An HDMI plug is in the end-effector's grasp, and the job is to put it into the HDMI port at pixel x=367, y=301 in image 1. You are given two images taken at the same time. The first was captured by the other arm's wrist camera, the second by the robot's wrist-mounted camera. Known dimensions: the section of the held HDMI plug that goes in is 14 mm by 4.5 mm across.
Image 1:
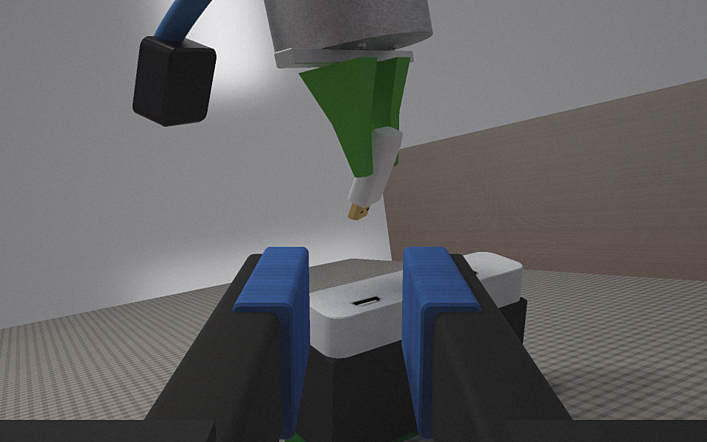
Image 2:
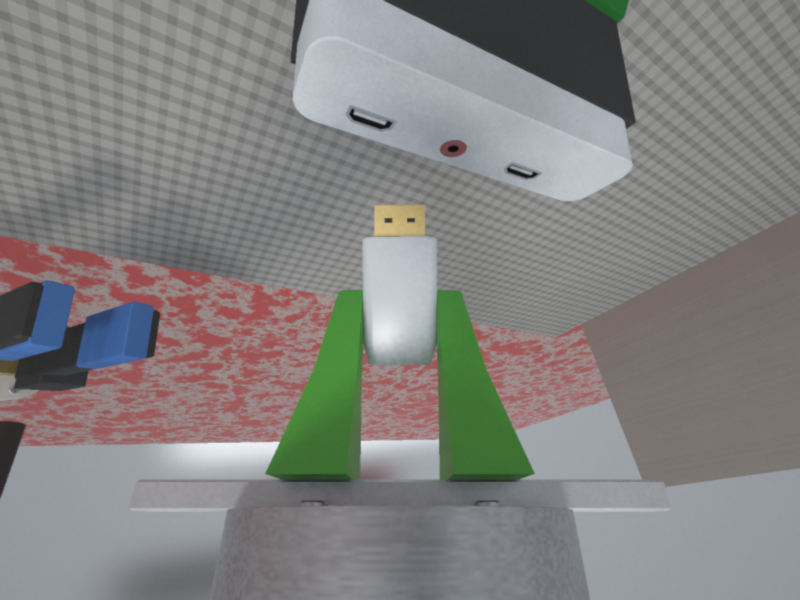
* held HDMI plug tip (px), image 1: (358, 216)
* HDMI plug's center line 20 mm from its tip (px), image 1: (371, 179)
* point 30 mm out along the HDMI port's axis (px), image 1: (369, 241)
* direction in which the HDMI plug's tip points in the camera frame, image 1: [-0.31, 0.86, 0.40]
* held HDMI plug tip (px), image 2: (399, 205)
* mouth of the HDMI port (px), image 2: (370, 120)
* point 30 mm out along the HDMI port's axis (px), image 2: (368, 200)
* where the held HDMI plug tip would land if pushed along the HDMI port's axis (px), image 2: (399, 94)
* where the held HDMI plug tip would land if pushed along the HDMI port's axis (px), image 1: (356, 290)
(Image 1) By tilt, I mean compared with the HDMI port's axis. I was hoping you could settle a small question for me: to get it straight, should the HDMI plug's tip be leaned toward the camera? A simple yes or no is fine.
Yes
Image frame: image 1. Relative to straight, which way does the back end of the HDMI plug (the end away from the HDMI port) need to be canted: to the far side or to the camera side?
Far side
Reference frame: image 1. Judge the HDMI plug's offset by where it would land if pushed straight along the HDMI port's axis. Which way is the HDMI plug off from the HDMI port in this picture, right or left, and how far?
Left, 5.5 mm
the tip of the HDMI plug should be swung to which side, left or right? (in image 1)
right
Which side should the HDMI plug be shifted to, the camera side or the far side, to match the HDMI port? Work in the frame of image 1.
The camera side, 13.8 mm.
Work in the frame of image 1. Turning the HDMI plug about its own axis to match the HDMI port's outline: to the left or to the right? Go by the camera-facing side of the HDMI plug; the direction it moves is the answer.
left
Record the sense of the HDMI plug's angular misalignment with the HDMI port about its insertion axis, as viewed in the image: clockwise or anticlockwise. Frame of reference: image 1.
anticlockwise
